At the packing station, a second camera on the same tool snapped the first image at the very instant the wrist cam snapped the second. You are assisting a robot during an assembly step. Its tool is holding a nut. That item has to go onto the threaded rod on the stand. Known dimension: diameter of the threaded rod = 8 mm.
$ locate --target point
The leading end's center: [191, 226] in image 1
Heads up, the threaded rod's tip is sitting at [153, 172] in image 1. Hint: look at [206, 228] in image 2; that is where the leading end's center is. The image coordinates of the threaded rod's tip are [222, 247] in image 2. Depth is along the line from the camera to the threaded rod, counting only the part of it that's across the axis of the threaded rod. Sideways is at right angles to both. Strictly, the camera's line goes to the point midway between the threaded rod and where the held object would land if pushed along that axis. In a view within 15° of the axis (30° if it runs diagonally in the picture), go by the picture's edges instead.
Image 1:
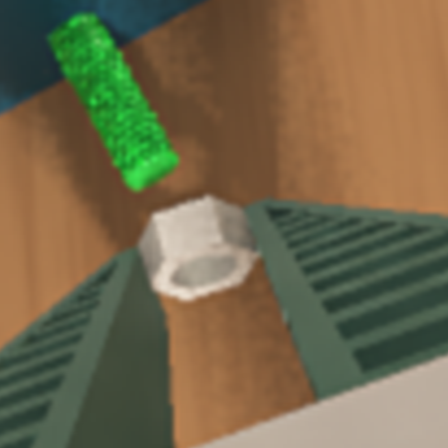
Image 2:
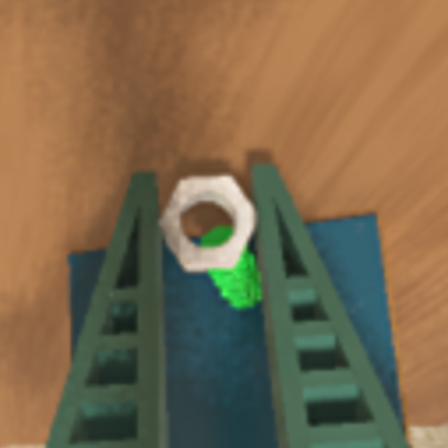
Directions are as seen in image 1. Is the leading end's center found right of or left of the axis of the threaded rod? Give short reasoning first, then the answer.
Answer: Leading end at [191, 226], threaded rod at [153, 172]
Gap along the axis ≈ 9.0 mm
Pushed straight on, it lands at [160, 170]
Its miss has a component of 6.9 px right
Scale that way ≈ 7.57 px/mm
Offset = 6.9 / 7.57 = 0.9 mm
Answer: right
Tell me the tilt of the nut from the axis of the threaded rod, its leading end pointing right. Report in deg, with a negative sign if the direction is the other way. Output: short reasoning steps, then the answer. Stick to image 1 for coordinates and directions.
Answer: Leading end at [191, 226]
10 mm back along its center line: [210, 293]
If it were straight, that would be at [228, 290]
The difference has a component of 17.0 px left
At about 7.89 px/mm, that's 17.0 / 7.89 = 2.2 mm
Its back end leans asin(2.2 / 10) = 13° that way, so its leading end points right
Answer: +13
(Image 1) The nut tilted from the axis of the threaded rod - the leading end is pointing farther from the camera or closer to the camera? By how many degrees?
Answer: 10° farther
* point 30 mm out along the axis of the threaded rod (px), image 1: [263, 368]
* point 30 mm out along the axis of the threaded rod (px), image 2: [185, 177]
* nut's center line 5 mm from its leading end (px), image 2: [208, 222]
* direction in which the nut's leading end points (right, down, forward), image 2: [-0.10, 0.14, 0.99]
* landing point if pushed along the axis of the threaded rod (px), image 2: [216, 246]
